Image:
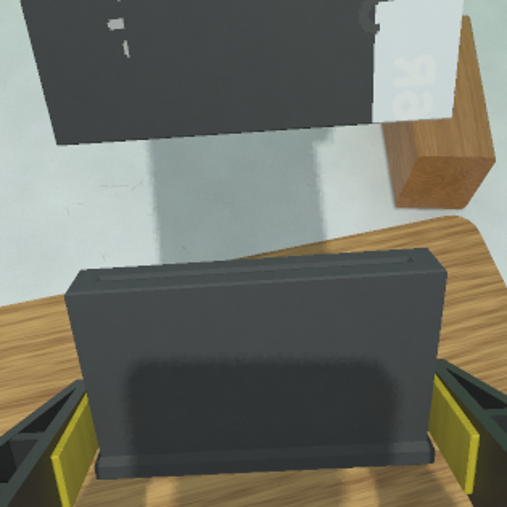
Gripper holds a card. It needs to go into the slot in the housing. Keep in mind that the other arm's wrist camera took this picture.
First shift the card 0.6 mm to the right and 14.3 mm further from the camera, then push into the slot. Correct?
Not yet. Tilt the card's tail end 3° further from the camera, pivoting on its tip. Roll it 11° anticlockwise, as seen from its tail end. Then make that move, and guide it straight in.

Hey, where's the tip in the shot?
(240, 132)

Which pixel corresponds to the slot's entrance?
(252, 269)

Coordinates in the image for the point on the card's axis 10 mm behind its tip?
(233, 48)

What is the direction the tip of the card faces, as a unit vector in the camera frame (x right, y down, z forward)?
[0.10, 0.82, 0.56]

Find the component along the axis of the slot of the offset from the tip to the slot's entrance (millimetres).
24.7 mm

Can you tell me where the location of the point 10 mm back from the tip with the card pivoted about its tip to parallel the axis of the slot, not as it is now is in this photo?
(235, 47)

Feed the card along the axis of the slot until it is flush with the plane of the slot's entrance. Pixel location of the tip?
(250, 301)
